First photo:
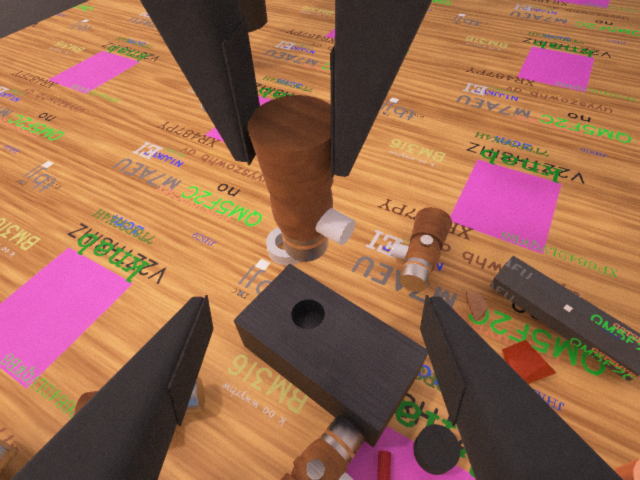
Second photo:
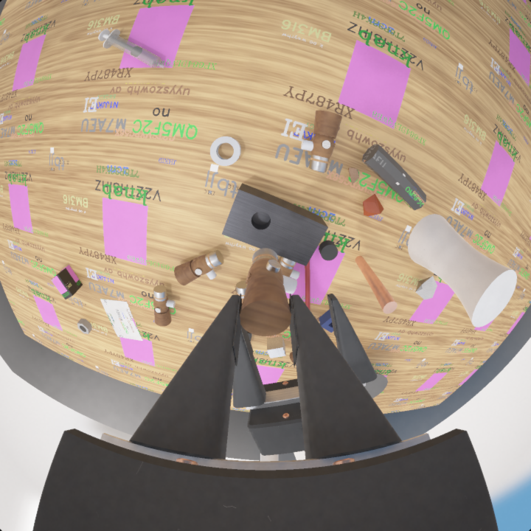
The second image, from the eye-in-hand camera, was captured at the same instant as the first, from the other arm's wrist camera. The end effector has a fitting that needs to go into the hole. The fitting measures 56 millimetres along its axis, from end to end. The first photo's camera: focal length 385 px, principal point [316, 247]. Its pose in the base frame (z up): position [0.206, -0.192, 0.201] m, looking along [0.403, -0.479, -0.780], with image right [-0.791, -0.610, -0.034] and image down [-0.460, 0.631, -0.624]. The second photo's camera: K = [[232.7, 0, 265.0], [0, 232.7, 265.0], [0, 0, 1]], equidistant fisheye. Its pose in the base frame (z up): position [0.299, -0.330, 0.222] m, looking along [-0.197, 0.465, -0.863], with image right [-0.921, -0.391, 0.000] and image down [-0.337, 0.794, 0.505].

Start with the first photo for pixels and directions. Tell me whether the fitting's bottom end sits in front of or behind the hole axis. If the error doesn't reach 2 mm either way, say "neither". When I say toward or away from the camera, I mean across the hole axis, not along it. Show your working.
The first photo: tip at [306, 244], hole at [308, 313]
The second photo: tip at [265, 258], hole at [260, 220]
Let g be the gap along the axis, d the offset away from the first photo's camera, and s the offset to the right in the first photo
s ≈ 2.2 mm
In the first photo it looks 26.4 mm out along the axis: 0.49 g + 0.87 d - 0.01 s = 26.4
In the second photo it looks 25.0 mm out along the axis: 0.33 g - 0.87 d - 0.38 s = 25.0
Solving: g = 63.7 mm, d = -5.5 mm
=> in front

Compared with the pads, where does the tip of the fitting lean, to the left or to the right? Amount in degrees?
0 deg

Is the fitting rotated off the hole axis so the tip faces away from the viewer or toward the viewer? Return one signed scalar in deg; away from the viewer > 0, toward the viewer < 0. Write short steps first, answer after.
If it were straight, the fitting would be seen about 39° from end-on
It's seen about 37° from end-on
Its rear end leans 39 - 37 = 2° toward the viewer, so its tip points away from the viewer
=> 2

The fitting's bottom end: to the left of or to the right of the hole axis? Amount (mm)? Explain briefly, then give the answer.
Tip at [306, 244], hole at [308, 313]
Gap along the axis ≈ 64.0 mm
Pushed straight in, it lands at [313, 322]
Its miss has a component of 4.3 px to the right
Scale that way ≈ 1.92 px/mm
Offset = 4.3 / 1.92 = 2.2 mm
=> 2.2 mm right

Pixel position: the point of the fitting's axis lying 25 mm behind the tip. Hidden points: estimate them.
[301, 199]

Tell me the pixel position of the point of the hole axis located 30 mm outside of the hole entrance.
[304, 282]

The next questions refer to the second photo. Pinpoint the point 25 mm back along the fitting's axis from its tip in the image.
[265, 281]

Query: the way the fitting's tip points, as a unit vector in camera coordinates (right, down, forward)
[0.00, -0.54, 0.84]

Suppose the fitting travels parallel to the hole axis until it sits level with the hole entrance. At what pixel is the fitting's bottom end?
[265, 225]

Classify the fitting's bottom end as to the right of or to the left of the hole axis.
right

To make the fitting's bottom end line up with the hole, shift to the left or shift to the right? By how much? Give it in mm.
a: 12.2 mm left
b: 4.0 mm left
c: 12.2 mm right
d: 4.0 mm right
b
